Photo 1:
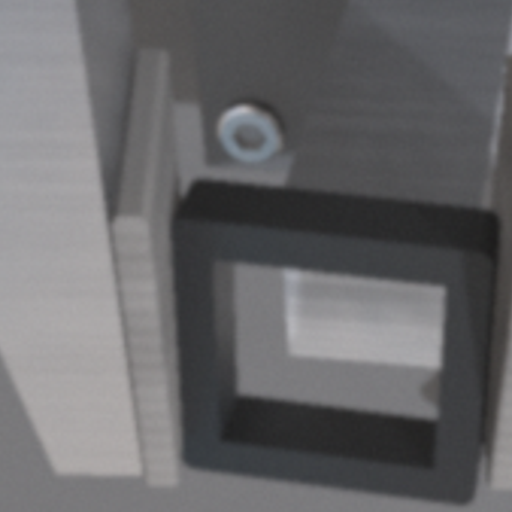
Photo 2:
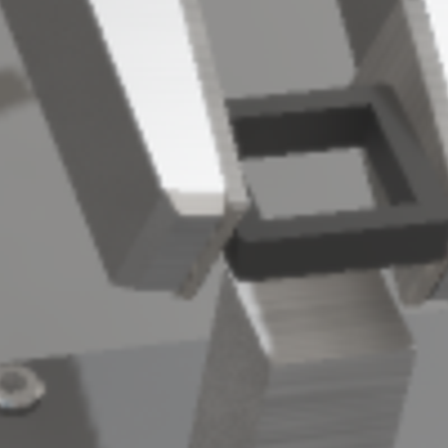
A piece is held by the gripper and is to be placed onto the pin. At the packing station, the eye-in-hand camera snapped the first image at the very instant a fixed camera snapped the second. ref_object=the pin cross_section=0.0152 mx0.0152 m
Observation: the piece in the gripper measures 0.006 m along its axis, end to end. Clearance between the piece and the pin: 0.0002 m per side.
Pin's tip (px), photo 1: (380, 287)
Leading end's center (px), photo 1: (341, 321)
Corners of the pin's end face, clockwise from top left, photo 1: (279, 199), (479, 212), (475, 370), (289, 354)
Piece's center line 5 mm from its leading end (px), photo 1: (328, 363)
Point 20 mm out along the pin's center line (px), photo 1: (337, 463)
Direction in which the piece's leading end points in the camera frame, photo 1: [0.19, -0.56, 0.80]
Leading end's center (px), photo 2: (310, 204)
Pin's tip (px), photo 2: (320, 305)
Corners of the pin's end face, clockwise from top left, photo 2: (225, 262), (368, 245), (417, 348), (271, 365)
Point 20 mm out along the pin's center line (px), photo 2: (353, 155)
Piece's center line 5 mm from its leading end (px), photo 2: (317, 165)
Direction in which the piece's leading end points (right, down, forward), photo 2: [0.00, 0.72, 0.69]
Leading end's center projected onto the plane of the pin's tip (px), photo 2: (295, 277)
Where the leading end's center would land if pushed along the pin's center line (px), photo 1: (362, 241)

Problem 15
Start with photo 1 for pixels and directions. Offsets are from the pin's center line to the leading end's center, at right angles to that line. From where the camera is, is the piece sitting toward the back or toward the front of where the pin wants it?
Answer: front

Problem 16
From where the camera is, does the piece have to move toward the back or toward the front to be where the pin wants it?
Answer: back

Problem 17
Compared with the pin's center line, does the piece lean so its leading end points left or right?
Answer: Right

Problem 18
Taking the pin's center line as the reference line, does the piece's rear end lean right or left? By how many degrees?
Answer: Left, 2°

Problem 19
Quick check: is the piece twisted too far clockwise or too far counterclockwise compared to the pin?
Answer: clockwise

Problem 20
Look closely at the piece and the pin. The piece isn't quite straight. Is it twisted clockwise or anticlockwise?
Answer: clockwise

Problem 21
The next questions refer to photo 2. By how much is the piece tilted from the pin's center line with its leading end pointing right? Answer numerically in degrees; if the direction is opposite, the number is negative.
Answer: 2

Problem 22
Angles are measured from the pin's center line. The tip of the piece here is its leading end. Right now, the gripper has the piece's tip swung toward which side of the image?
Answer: Right
